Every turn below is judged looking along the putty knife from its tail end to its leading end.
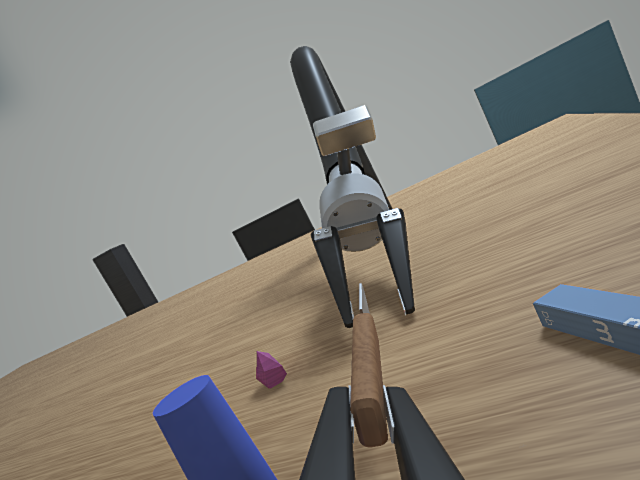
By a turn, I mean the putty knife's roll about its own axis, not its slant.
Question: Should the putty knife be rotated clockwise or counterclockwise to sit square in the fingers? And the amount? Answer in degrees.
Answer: clockwise, 14 degrees
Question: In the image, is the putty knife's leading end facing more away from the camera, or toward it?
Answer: away
